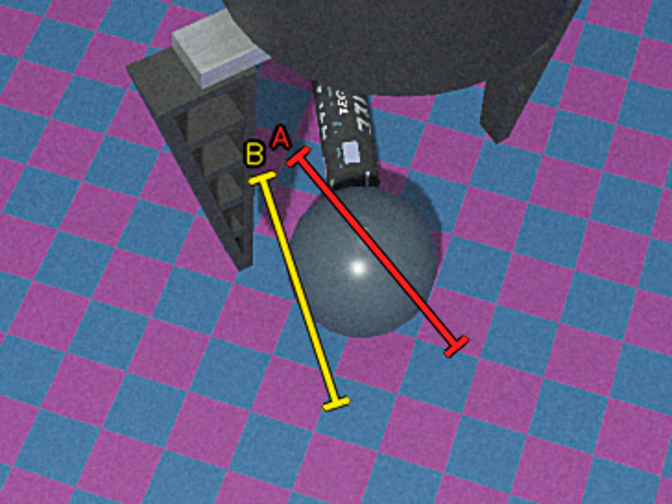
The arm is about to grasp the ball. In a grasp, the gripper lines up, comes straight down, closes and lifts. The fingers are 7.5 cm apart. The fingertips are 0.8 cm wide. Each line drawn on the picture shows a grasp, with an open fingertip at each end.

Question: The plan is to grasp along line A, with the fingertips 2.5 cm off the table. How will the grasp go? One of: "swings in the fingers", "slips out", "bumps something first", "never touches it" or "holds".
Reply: holds
